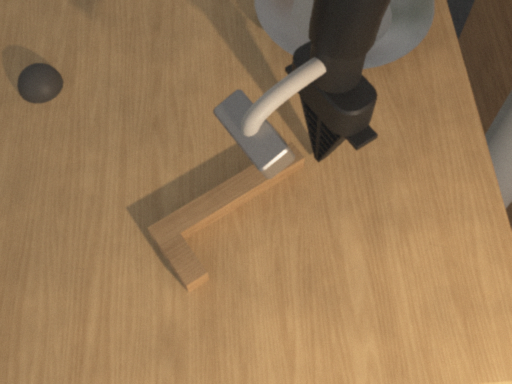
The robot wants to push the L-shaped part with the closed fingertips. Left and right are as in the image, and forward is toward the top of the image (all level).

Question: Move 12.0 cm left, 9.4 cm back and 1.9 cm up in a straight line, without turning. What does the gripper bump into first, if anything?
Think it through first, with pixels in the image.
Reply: Path of the gripper's tip: (320, 157) to (188, 240)
Height above the table: 0.8 cm to 2.6 cm
After 1.2 cm, a finger hits the L-shaped part at (304, 157).
Answer: The L-shaped part
